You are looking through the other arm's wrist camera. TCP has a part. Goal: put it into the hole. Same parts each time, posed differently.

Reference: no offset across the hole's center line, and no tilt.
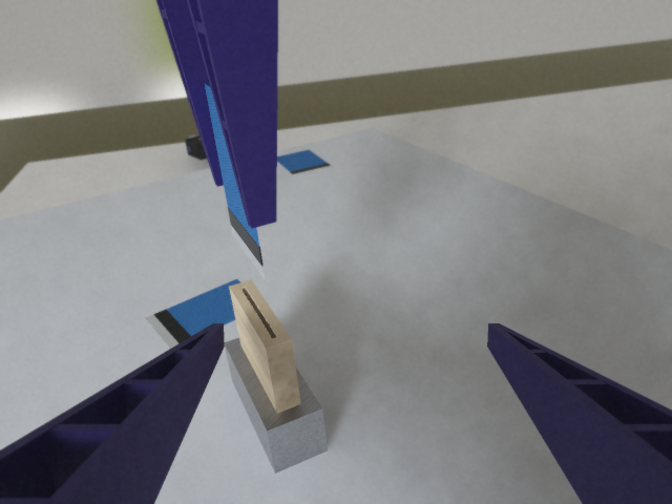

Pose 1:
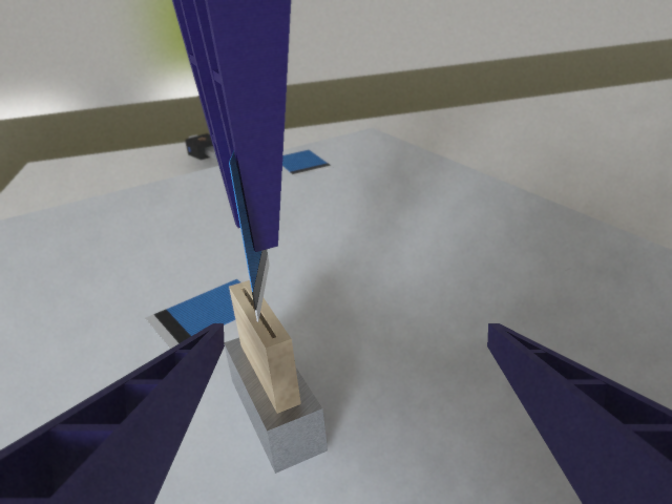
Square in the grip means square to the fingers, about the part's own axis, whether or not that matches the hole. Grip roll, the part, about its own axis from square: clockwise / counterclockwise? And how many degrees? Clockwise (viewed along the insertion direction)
Clockwise, 25°
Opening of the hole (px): [257, 310]
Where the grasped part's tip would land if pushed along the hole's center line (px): [267, 313]
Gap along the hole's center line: 8.0 mm

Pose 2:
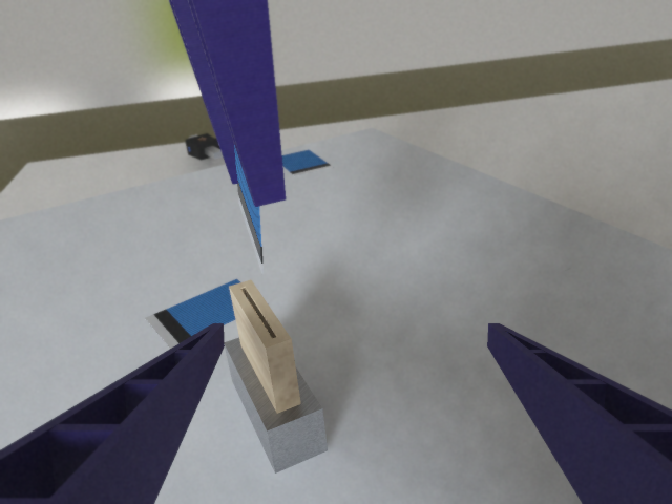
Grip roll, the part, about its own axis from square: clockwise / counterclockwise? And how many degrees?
Counterclockwise, 1°
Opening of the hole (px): [257, 310]
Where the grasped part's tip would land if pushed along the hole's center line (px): [264, 314]
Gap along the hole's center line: 26.5 mm

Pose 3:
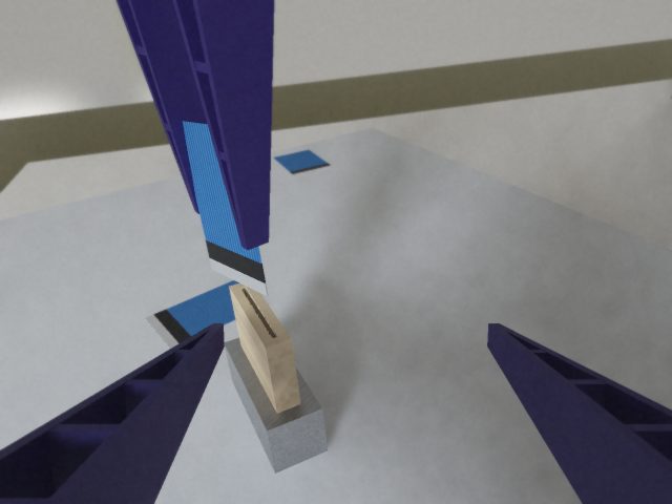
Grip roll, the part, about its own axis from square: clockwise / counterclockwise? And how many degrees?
Counterclockwise, 7°
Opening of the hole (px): [257, 310]
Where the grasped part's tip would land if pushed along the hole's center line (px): [244, 313]
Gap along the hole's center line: 11.3 mm

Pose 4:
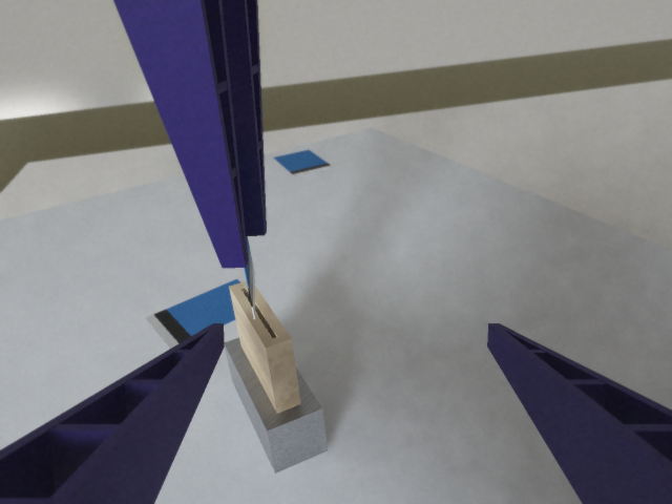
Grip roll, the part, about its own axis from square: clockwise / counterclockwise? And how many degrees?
Counterclockwise, 15°
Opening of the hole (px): [257, 310]
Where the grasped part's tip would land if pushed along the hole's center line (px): [256, 305]
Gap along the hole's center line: 4.0 mm

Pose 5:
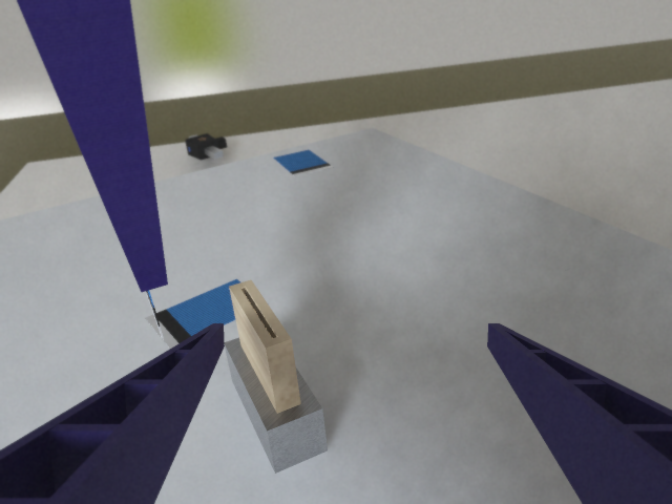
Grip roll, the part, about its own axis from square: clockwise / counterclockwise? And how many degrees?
0°
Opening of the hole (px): [257, 310]
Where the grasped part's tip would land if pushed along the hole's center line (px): [160, 336]
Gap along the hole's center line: 9.0 mm

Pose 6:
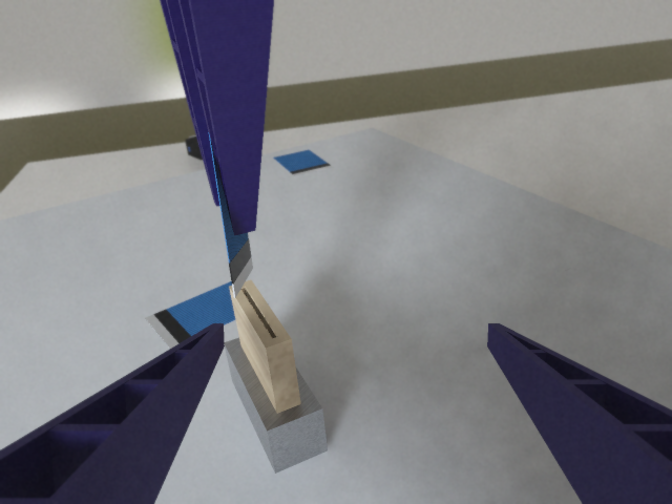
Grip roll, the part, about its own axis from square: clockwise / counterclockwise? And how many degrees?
Clockwise, 27°
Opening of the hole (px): [257, 310]
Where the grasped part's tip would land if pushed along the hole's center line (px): [249, 307]
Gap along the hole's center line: 9.5 mm

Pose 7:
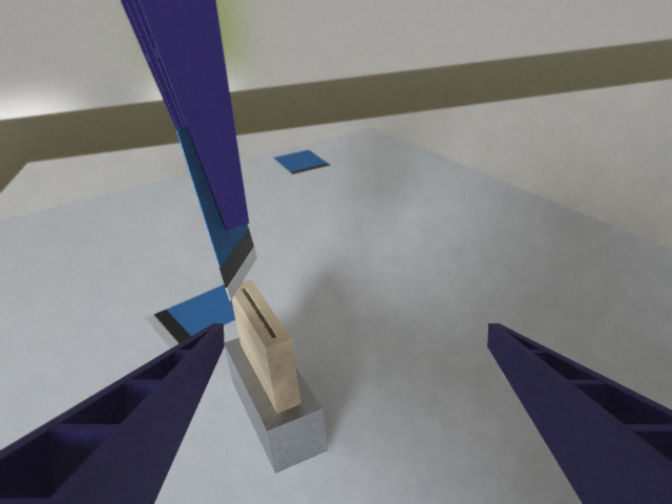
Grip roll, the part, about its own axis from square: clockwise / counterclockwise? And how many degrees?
Clockwise, 31°
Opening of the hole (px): [257, 310]
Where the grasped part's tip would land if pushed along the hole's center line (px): [251, 312]
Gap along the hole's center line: 12.6 mm
